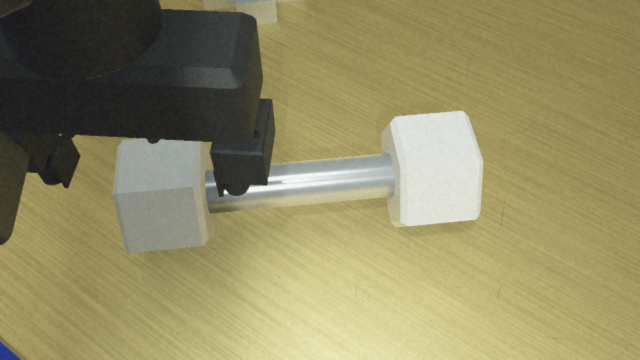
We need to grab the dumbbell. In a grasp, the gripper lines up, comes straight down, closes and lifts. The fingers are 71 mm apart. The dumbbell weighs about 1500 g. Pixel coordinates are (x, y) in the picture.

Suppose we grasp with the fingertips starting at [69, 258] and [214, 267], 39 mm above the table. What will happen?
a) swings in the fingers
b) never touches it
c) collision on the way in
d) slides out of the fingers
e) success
b
